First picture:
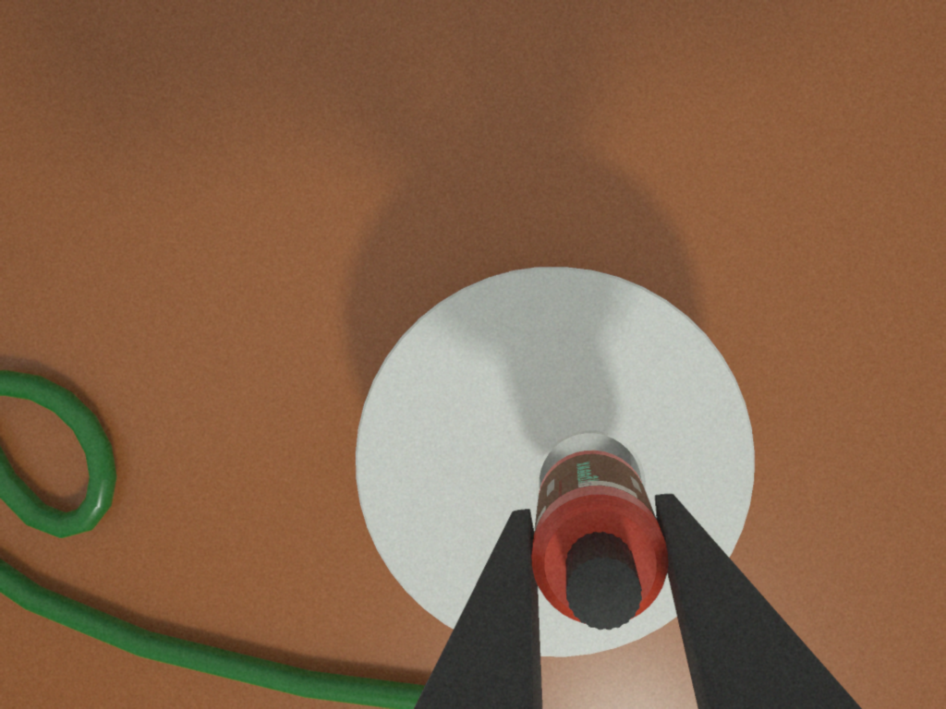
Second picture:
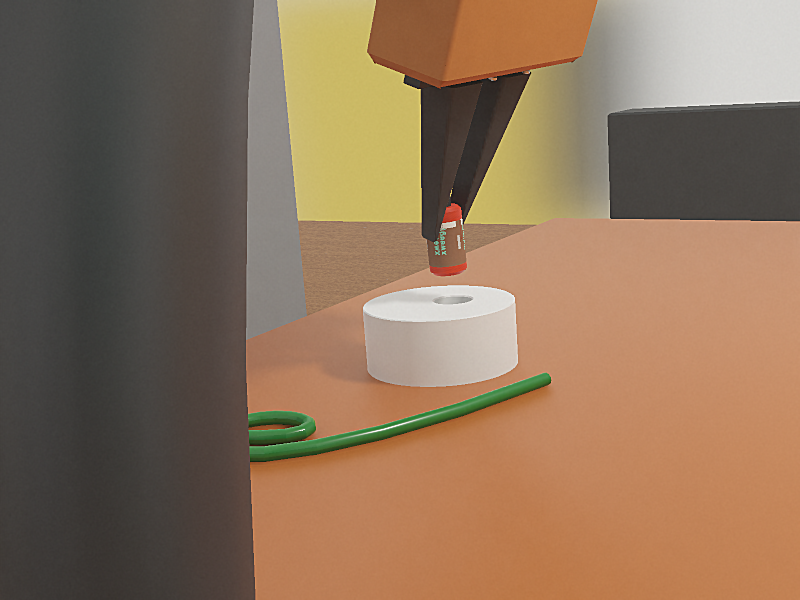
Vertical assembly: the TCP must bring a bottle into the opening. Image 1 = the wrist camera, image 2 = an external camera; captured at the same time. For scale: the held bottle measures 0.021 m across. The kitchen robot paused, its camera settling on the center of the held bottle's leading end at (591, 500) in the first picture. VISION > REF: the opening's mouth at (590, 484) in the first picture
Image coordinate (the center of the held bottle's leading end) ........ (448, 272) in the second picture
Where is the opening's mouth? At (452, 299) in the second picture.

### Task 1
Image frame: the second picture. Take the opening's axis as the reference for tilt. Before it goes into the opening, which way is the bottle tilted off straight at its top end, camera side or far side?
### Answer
Camera side

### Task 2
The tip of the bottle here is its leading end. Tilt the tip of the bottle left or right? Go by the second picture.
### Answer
Left

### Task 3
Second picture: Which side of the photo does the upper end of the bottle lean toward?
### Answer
The left.

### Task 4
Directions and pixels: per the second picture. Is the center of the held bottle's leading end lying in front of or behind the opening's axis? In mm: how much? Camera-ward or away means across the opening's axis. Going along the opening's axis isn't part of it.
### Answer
in front, 0.3 mm

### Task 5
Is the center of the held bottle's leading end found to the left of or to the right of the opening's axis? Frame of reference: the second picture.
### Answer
left
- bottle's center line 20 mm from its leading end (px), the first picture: (595, 530)
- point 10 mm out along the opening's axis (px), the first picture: (594, 496)
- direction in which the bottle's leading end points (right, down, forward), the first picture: [0.10, -0.09, 0.99]
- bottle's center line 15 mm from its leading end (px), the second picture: (446, 246)
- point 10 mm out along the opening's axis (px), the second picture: (451, 282)
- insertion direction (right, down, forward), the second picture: [0.07, 0.97, 0.22]
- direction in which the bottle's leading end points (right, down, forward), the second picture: [0.12, 0.96, 0.24]
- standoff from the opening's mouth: 15.8 mm
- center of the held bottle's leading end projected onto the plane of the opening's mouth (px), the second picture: (450, 299)
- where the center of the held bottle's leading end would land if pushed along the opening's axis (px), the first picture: (585, 480)
